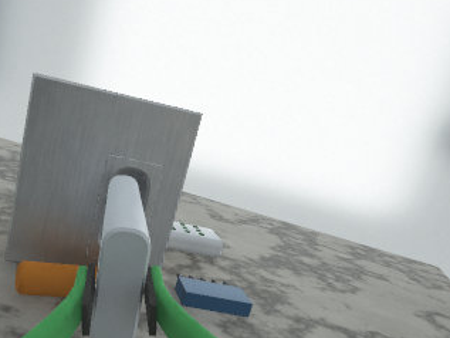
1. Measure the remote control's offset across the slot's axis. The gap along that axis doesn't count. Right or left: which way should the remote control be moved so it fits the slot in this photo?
right
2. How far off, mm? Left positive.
3 mm
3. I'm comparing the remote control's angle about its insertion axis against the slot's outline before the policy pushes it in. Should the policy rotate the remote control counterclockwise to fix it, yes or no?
No.
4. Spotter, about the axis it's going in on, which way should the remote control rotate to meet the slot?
Clockwise
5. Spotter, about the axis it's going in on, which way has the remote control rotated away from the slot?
Counterclockwise
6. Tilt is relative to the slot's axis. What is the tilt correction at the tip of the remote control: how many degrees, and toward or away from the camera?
3° toward the camera
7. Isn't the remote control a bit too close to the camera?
Yes
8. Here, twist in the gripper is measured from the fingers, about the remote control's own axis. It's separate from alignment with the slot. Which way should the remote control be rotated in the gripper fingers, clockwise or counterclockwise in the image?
Counterclockwise
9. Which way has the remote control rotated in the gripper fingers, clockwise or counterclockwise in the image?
Clockwise
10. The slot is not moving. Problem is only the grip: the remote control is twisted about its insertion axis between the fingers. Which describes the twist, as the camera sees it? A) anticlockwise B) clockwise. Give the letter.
B
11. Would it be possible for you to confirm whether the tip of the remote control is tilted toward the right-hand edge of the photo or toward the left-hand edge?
It is tilted toward the right-hand edge.
